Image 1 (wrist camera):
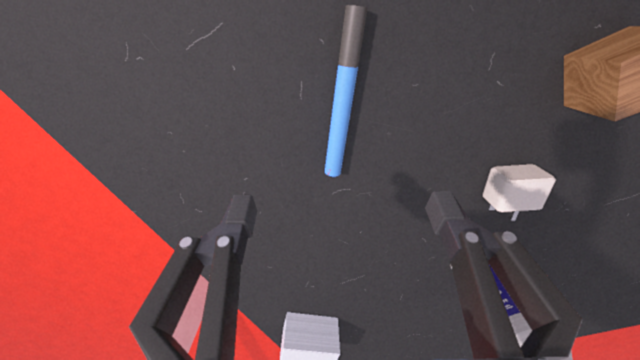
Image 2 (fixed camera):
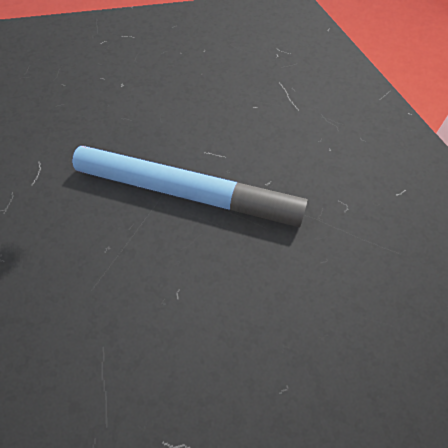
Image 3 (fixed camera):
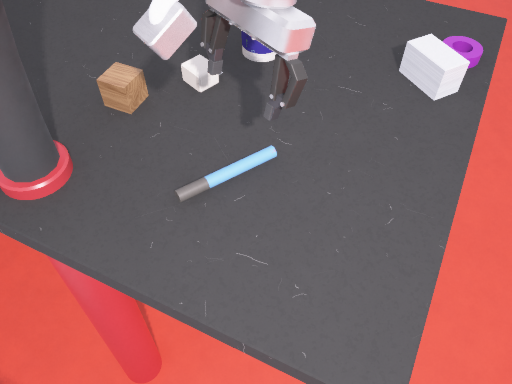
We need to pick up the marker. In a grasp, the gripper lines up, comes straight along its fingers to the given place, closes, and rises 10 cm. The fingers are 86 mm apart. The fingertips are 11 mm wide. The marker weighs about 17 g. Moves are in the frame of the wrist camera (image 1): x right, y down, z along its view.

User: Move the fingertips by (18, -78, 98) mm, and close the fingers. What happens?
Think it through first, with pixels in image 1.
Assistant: Open fingertips: (304, 105) and (400, 103)
Their height above the table: 5 mm
Way in: clear.
The fingers overlap it by 12 mm from their tips.
Width at the pads: 16 mm
Once gripped, the pads press on it head-on.
Weight: about 17 g
Center of mass: (342, 102)
The pads can hold that.
Answer: It's held firmly, and lifts cleanly.

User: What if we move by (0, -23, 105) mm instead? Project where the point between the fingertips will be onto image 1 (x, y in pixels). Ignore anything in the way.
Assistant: (331, 166)

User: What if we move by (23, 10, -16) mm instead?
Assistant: (397, 226)
